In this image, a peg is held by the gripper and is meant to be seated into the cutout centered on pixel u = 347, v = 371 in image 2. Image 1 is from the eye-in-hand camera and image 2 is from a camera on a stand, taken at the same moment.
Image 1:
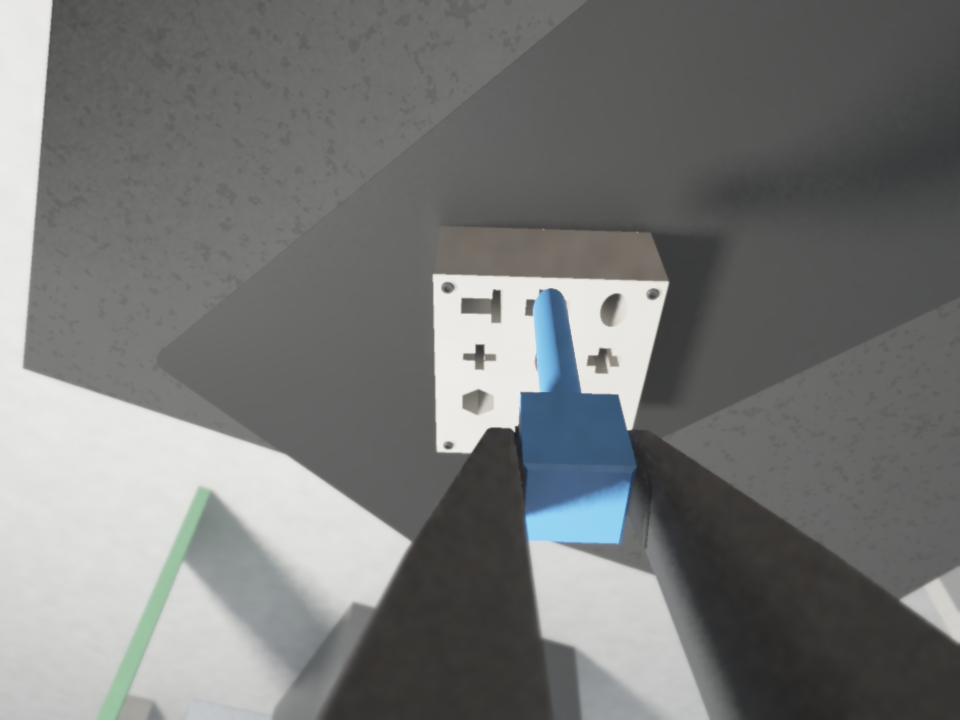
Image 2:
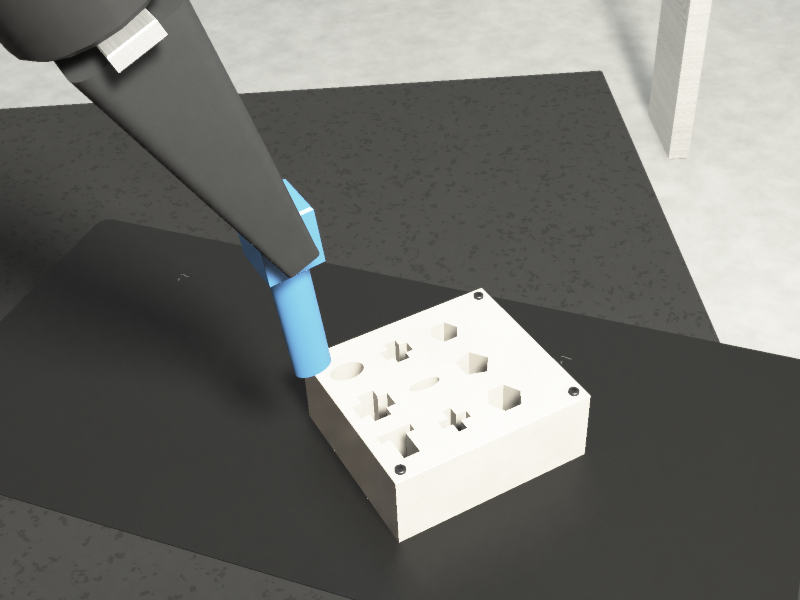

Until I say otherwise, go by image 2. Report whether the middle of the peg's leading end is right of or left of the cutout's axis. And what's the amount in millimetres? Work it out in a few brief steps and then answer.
Tip at (313, 367), cutout at (347, 371)
Gap along the axis ≈ 42.0 mm
Pushed straight in, it lands at (321, 436)
Its miss has a component of 32.3 px left
Scale that way ≈ 2.17 px/mm
Offset = 32.3 / 2.17 = 14.9 mm
Answer: left, 14.9 mm

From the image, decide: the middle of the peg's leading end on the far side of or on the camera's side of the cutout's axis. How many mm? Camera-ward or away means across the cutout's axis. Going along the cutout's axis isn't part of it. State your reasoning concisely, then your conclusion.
Image 2: tip at (313, 367), cutout at (347, 371)
Image 1: tip at (549, 309), cutout at (613, 310)
Let g be the gap along the axis, d the offset away from image 2's camera, and s the offset to the right in image 2
s ≈ -14.9 mm
In image 2 it looks 2.8 mm out along the axis: 0.73 g + 0.68 d + 0.01 s = 2.8
In image 1 it looks -20.0 mm across the axis (right is positive): 0.74 d - 0.67 s = -20.0
Solving: g = 41.8 mm, d = -40.5 mm
Answer: camera's side, 40.5 mm

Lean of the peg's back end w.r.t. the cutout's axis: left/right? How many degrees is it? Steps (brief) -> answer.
Tip at (313, 367)
50 mm back along its center line: (290, 281)
If it were straight, that would be at (302, 275)
The difference has a component of 12.1 px left
At about 2.56 px/mm, that's 12.1 / 2.56 = 4.7 mm
Its back end leans asin(4.7 / 50) = 5° that way, so its tip points right
Answer: left, 5 deg

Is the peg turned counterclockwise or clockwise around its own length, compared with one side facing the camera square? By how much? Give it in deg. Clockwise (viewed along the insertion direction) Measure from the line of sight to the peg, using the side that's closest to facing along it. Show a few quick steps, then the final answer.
Across its tip, its midline runs from (298, 375) to (328, 360)
Square to the camera, that would run from (296, 372) to (329, 363)
So it's rolled about 17° counterclockwise
Answer: counterclockwise, 17 deg

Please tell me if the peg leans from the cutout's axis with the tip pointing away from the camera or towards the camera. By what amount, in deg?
away, 3 deg
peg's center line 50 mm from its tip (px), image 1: (561, 401)
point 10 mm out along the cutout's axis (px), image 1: (617, 325)
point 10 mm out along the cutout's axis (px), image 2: (345, 355)
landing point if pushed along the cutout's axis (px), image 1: (542, 245)

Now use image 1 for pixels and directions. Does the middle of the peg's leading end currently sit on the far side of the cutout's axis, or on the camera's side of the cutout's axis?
camera's side

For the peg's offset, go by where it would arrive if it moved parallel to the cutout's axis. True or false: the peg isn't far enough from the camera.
True
